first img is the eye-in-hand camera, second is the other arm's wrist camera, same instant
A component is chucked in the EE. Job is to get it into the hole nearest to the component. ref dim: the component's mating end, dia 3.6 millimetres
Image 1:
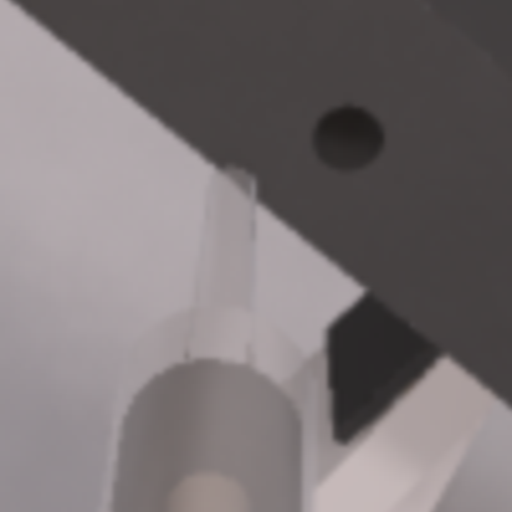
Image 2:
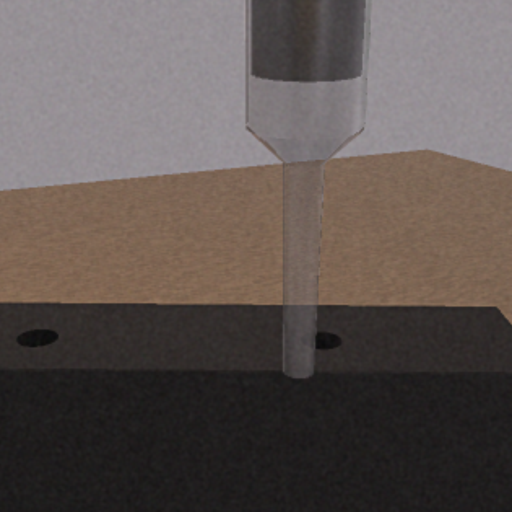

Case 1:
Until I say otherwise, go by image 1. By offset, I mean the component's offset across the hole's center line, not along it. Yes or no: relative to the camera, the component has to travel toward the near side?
Yes
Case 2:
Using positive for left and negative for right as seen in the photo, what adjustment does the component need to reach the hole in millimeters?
-7.0 mm
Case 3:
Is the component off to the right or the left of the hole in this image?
The left
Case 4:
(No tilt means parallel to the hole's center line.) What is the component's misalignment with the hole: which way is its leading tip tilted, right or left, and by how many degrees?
Right, 2 degrees
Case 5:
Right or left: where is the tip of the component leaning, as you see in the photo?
right
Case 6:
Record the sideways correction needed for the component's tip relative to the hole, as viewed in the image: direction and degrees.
Left, 2°
